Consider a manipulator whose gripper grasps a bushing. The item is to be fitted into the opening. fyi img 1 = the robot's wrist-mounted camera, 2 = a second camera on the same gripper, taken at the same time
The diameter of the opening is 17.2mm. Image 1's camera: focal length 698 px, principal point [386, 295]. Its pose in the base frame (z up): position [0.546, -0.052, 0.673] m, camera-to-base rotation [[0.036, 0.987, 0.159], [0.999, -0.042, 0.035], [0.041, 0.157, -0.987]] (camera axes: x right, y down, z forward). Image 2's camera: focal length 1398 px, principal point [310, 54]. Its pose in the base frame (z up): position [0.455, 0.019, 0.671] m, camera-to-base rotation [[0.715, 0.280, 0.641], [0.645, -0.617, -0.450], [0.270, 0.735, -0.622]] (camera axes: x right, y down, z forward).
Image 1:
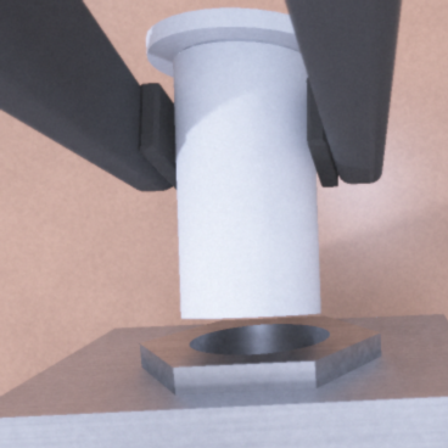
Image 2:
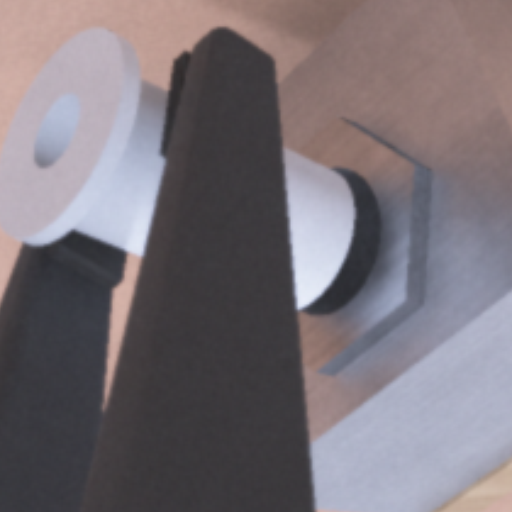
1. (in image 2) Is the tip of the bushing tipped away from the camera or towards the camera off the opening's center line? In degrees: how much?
6 deg towards

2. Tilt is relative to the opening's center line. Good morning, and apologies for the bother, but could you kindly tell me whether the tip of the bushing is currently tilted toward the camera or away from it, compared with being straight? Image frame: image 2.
Toward

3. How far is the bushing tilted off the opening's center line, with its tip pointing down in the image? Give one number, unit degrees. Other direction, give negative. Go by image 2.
+7

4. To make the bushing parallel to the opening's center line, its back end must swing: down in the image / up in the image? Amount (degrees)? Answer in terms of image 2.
7 deg down

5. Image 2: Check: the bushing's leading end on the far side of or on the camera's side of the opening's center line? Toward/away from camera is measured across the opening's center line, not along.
far side
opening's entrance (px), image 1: [260, 337]
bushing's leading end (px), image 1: [252, 315]
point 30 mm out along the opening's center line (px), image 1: [244, 88]
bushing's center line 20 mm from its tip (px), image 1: [247, 154]
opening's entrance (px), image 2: [326, 240]
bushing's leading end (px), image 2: [303, 239]
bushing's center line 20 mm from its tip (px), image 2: [162, 177]
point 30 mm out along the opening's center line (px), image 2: [115, 182]
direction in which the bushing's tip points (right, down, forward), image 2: [0.74, 0.40, 0.54]
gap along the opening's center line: 0.0029 m
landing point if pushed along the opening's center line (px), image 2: [321, 244]
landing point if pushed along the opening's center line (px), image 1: [254, 338]
